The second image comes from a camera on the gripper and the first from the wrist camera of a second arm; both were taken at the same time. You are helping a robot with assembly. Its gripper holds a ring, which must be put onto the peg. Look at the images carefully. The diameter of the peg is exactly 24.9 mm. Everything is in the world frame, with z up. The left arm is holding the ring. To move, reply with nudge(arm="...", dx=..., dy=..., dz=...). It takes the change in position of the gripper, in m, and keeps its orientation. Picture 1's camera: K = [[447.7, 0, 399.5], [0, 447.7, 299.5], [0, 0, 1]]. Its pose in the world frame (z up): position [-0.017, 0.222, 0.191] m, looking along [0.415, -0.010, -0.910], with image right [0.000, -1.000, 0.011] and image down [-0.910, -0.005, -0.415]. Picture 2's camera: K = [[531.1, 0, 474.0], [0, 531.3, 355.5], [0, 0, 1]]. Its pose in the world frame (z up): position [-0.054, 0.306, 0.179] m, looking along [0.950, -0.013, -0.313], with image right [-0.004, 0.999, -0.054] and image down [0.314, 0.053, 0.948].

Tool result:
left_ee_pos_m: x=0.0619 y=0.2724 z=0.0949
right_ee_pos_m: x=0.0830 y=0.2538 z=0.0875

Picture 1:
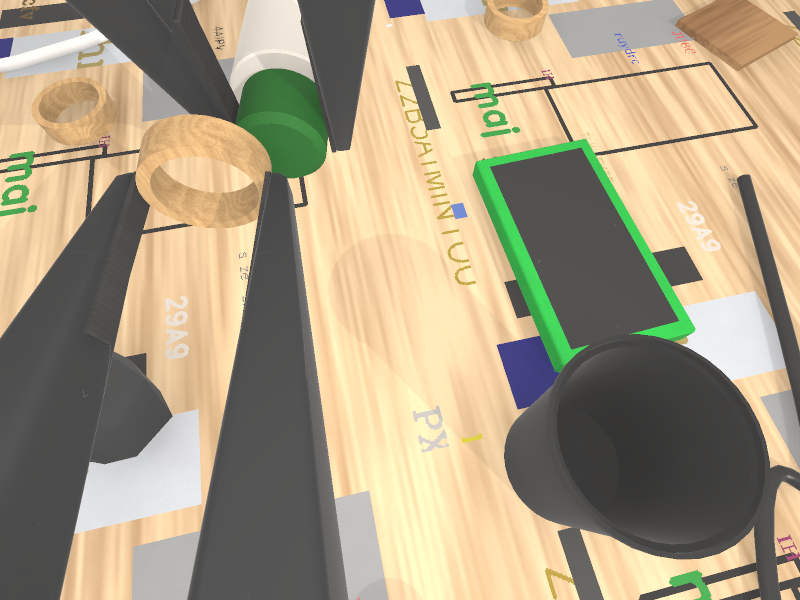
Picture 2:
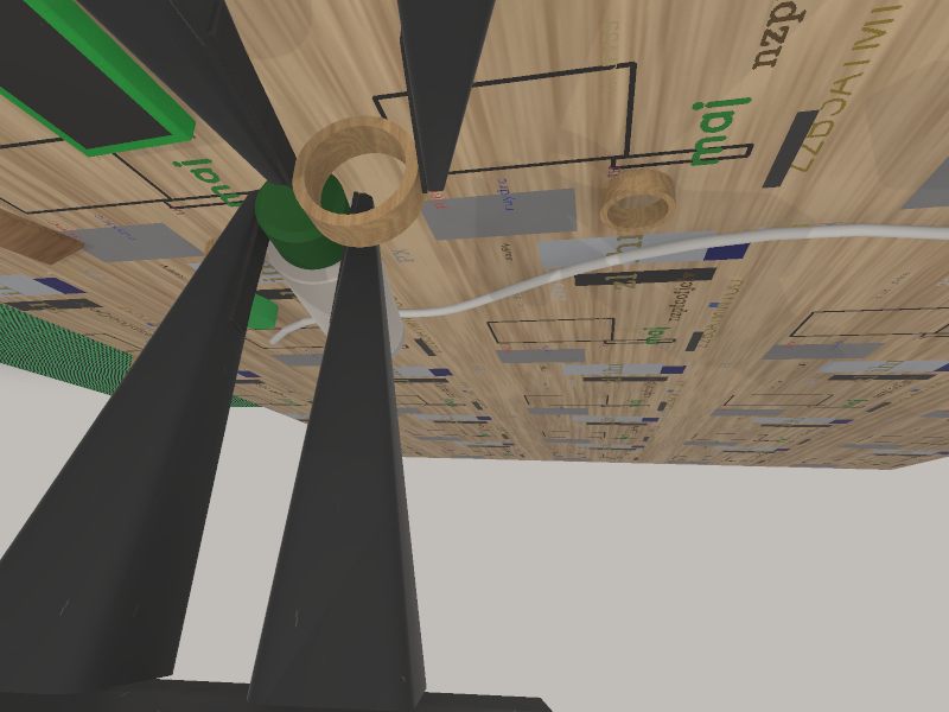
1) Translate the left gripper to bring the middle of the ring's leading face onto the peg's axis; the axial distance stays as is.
nudge(arm="left", dx=0.0000, dy=-0.0193, dz=0.0012)
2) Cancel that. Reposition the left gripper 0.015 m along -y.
nudge(arm="left", dx=0.0000, dy=-0.0150, dz=0.0000)
